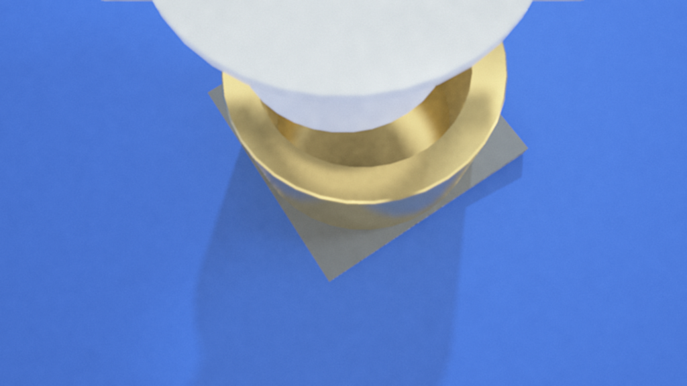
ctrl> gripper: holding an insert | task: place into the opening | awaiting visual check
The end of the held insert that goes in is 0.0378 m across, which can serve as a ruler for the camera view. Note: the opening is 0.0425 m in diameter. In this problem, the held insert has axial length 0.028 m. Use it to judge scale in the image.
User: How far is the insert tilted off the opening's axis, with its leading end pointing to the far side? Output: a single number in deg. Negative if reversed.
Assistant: 0
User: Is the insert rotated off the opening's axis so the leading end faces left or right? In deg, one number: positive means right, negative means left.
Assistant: -2
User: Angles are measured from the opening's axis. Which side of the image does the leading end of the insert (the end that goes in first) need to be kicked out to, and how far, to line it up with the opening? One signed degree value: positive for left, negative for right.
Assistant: -2°
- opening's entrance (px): (362, 63)
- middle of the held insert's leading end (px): (342, 31)
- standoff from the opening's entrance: 11 mm
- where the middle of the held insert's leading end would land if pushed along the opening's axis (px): (344, 62)
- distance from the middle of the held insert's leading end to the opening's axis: 3 mm
